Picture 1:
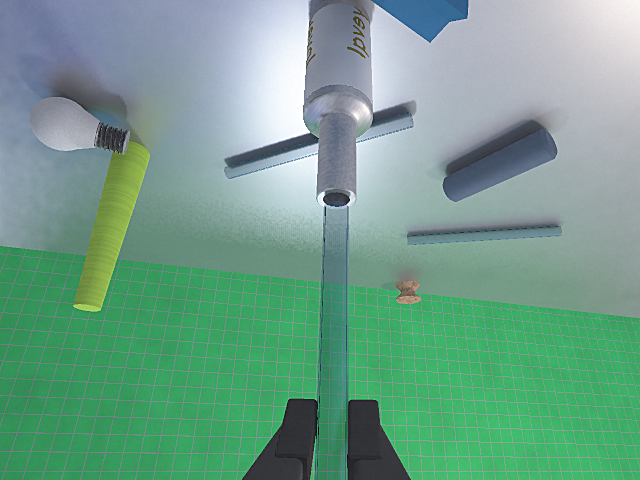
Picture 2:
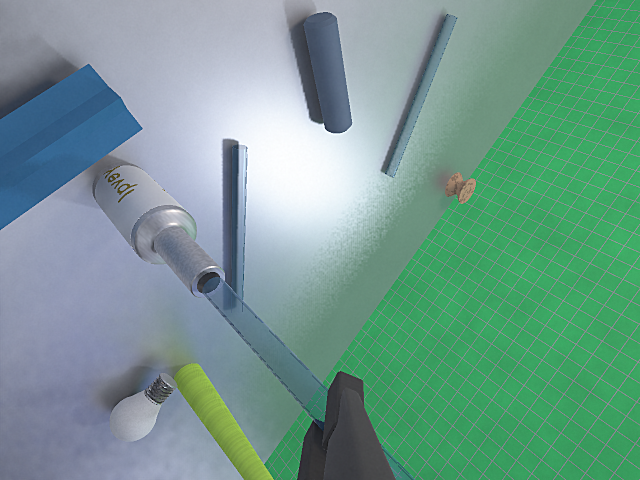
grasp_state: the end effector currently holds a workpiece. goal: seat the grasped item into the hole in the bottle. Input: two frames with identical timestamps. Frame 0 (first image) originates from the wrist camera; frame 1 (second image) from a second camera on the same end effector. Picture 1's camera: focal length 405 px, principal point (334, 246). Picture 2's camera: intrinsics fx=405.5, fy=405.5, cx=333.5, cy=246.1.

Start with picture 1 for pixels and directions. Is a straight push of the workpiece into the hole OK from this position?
Yes. It's lined up and straight, so slide it straight in.
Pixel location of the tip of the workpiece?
(336, 207)
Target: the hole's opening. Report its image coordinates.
(336, 199)
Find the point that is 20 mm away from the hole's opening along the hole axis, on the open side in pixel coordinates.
(335, 255)
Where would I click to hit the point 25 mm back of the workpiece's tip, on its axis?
(335, 280)
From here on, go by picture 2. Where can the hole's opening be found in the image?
(208, 282)
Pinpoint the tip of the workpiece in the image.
(213, 287)
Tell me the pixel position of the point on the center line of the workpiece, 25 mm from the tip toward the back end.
(252, 330)
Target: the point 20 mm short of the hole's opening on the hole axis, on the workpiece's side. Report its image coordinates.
(238, 315)
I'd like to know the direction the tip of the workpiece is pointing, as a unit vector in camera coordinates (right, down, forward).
[-0.66, -0.48, 0.58]
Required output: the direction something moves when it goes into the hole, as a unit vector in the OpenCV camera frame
[-0.66, -0.48, 0.58]
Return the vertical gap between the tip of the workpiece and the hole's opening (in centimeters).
0.28
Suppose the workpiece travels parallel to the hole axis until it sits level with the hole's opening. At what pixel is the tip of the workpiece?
(209, 282)
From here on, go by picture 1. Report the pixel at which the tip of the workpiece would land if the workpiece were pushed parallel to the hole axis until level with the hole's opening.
(336, 200)
